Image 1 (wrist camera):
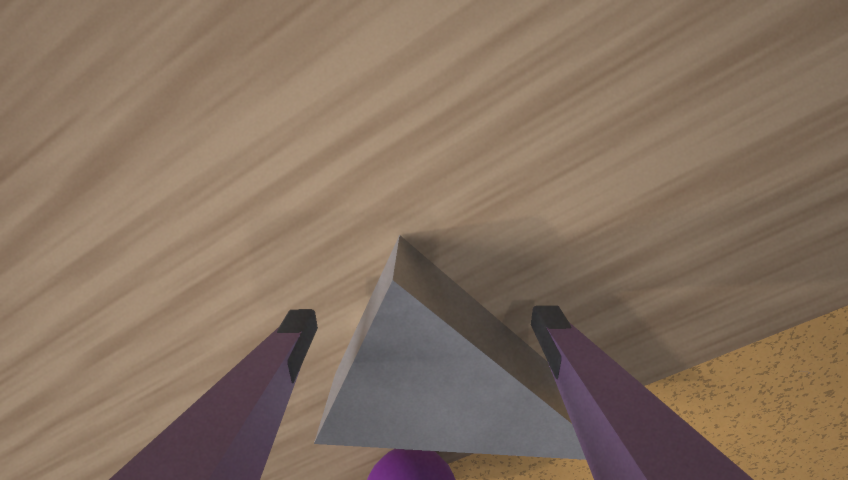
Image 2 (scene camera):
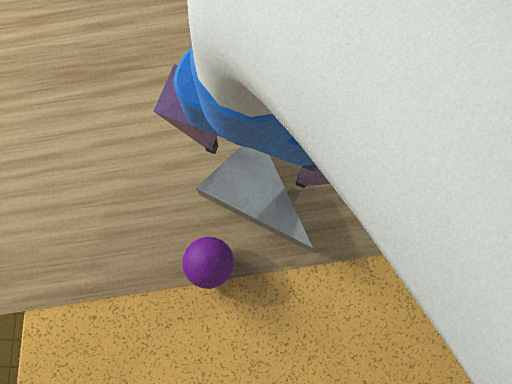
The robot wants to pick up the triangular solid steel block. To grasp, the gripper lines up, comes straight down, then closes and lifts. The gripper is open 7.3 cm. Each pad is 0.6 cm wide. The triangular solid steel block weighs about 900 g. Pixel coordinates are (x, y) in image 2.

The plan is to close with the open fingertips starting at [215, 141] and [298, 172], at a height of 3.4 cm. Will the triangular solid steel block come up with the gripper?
No.
